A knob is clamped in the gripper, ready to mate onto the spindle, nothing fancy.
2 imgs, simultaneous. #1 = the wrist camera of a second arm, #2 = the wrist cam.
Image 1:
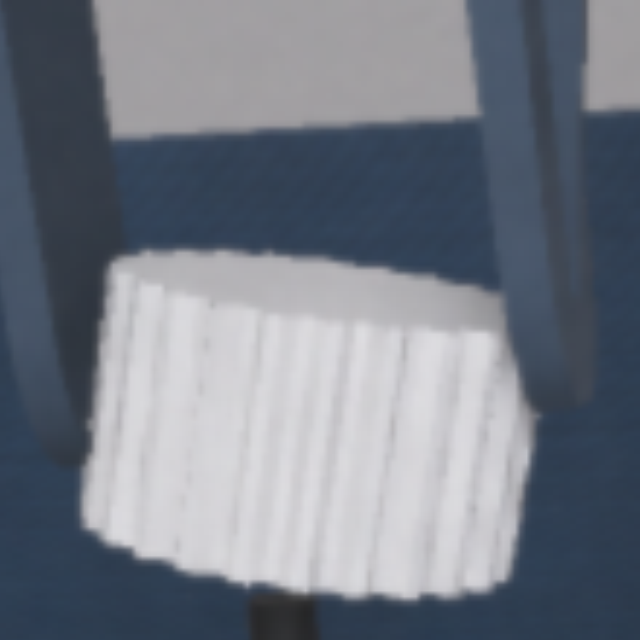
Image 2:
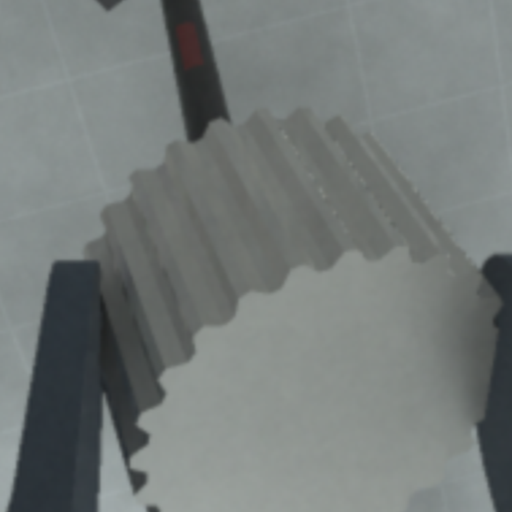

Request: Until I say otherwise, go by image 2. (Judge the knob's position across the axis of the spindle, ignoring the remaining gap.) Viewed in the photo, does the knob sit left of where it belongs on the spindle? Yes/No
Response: No

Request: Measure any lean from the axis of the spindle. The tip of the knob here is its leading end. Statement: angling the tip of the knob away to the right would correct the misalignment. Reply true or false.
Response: true

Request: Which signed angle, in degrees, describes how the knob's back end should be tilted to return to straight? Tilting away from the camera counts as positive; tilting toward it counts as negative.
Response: -3°

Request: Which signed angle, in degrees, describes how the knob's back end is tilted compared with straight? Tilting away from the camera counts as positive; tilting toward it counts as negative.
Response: +3°

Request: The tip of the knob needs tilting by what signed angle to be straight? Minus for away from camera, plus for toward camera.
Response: -3°
